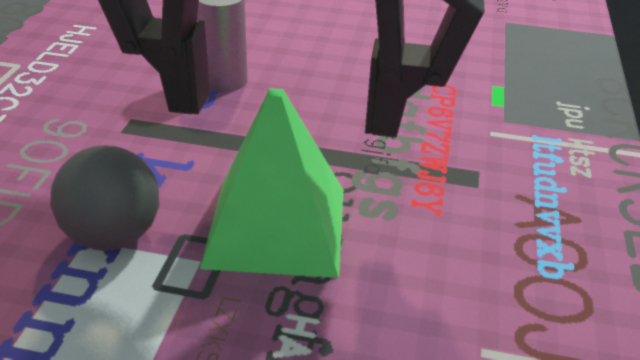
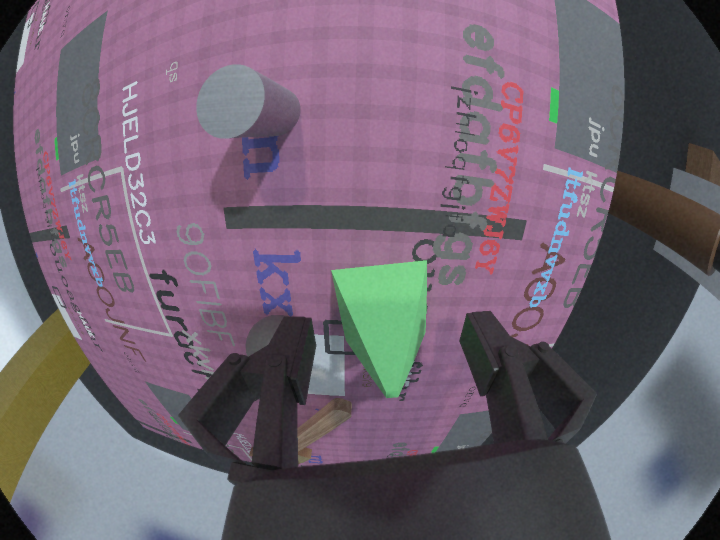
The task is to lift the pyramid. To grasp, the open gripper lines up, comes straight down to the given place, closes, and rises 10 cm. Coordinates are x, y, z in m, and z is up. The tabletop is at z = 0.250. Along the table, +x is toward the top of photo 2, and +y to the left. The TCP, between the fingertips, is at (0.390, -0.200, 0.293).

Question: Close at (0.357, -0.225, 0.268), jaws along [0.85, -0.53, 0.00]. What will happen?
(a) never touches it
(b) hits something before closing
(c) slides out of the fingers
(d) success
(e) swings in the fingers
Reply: c
